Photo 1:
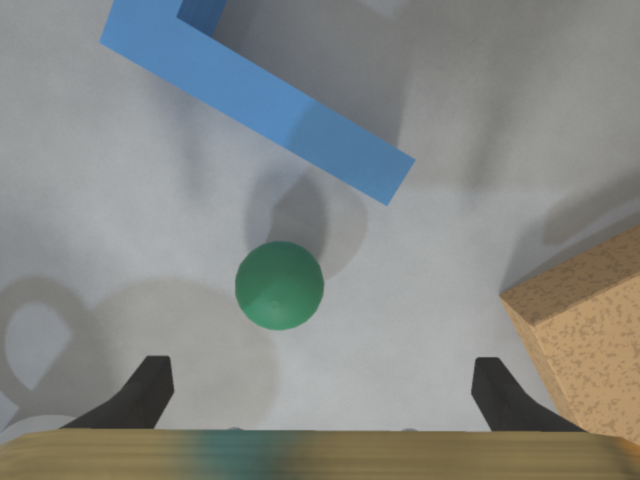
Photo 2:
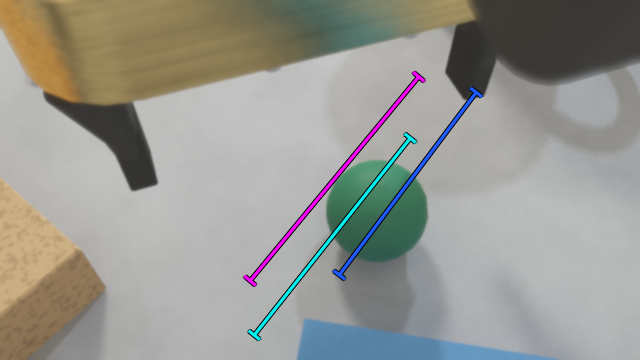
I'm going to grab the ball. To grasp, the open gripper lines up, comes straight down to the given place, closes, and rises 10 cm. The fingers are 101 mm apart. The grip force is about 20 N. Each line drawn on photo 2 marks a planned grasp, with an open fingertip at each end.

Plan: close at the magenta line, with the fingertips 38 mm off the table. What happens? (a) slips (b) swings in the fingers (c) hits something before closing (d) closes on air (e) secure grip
d
